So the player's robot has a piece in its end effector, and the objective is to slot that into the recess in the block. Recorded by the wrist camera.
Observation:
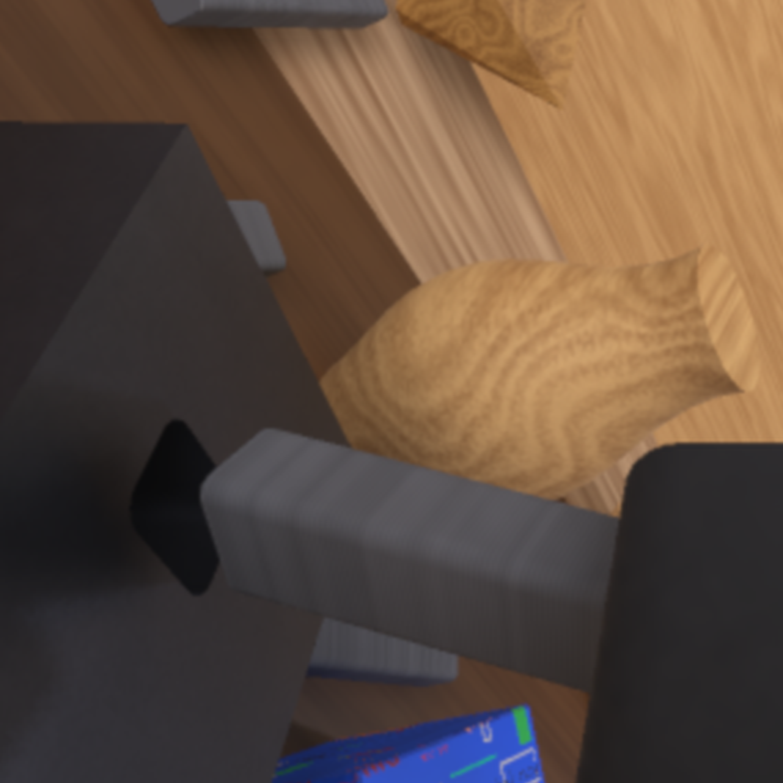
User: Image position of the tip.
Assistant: [251, 509]
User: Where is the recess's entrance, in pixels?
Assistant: [188, 509]
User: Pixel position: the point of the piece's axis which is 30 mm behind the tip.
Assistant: [519, 582]
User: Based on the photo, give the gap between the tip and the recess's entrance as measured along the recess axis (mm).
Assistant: 6.6 mm
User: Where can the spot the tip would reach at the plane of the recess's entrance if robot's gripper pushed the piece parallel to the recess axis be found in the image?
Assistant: [187, 508]
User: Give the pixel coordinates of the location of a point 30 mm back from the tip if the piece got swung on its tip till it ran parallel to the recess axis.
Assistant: [541, 513]
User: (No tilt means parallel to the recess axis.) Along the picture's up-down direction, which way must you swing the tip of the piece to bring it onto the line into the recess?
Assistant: Downward
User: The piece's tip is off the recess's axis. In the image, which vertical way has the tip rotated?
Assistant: Up
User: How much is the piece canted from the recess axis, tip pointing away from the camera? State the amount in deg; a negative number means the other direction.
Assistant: 8.4
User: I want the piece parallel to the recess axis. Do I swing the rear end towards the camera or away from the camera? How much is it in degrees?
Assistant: Away, 8.4°
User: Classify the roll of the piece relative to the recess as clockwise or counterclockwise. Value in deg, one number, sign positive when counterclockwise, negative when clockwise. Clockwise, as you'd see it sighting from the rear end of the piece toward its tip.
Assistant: -14.9
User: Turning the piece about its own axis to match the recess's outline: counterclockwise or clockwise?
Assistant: Counterclockwise
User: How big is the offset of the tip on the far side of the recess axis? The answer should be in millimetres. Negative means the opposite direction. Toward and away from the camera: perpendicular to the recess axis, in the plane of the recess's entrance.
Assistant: -0.1
